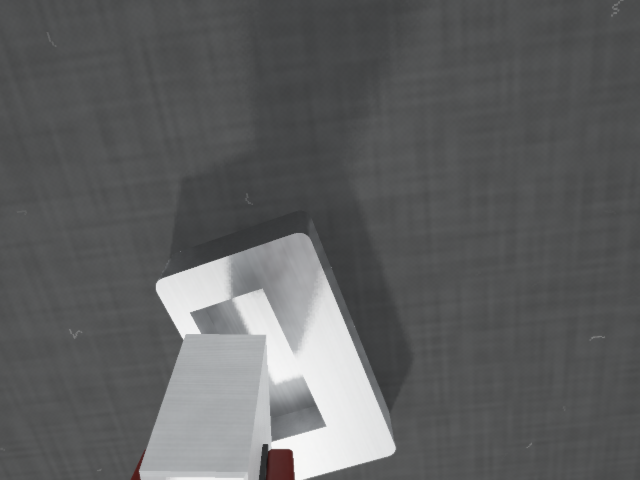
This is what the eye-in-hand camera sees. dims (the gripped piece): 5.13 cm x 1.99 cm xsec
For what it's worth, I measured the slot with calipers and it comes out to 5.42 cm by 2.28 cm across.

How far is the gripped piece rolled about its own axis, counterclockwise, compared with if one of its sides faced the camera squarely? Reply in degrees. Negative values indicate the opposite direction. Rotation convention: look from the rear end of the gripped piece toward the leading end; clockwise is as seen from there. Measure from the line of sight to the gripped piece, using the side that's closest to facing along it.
11
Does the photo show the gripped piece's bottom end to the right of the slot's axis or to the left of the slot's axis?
left
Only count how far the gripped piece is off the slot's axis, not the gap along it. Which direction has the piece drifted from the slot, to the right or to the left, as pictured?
It has drifted to the left.
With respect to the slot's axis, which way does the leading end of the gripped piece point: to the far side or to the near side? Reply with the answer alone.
near side
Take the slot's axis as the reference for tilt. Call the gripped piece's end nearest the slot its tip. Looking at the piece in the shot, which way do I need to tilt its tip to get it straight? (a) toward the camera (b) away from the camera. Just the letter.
b
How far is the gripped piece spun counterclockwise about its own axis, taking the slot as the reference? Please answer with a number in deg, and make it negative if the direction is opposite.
-20
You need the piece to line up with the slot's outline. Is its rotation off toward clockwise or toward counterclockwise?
It's off toward clockwise.
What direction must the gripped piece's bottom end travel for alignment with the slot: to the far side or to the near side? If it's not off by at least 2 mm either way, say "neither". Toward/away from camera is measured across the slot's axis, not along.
far side
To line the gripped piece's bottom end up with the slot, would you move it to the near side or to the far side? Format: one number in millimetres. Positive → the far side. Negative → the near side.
2.6
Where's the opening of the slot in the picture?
[261, 372]
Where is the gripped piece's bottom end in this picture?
[233, 408]
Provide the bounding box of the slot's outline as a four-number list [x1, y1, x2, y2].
[189, 288, 327, 445]
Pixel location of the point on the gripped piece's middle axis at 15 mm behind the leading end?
[224, 454]
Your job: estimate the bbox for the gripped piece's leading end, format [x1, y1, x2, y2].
[189, 334, 270, 471]
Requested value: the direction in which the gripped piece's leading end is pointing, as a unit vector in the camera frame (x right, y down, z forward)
[0.01, -0.47, 0.88]
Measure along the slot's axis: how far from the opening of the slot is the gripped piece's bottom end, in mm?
19.9 mm
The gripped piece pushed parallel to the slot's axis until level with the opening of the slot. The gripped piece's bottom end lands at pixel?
[241, 362]
